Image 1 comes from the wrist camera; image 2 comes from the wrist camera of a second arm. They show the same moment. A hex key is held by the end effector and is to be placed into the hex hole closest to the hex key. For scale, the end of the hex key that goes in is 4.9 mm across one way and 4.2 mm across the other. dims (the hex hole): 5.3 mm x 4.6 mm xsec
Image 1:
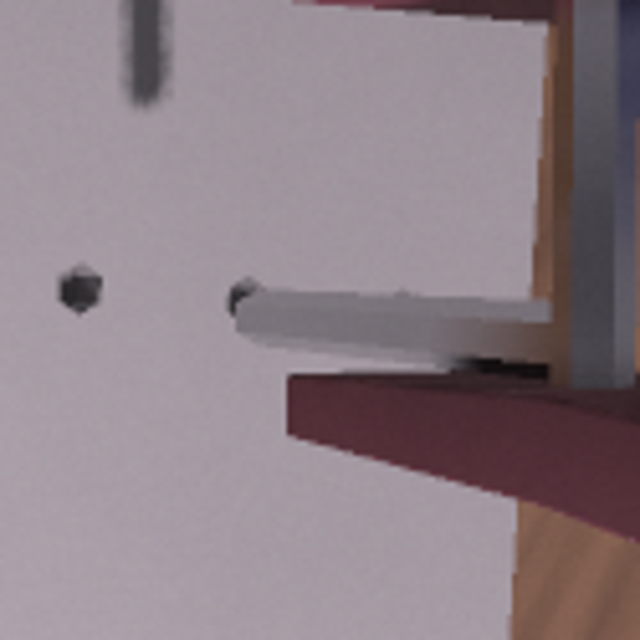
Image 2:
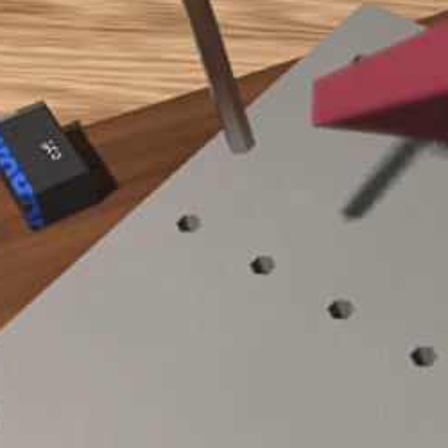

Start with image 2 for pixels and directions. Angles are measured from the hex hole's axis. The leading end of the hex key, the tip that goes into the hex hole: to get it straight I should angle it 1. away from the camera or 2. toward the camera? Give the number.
1
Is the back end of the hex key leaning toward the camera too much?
No
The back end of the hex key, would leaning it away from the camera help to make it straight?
No
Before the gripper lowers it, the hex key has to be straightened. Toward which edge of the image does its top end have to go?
Right
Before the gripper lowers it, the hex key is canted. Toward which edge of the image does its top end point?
Left
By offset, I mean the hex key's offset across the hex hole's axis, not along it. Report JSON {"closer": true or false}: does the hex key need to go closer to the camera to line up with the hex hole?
{"closer": false}
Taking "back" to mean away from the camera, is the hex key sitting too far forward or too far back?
too far forward
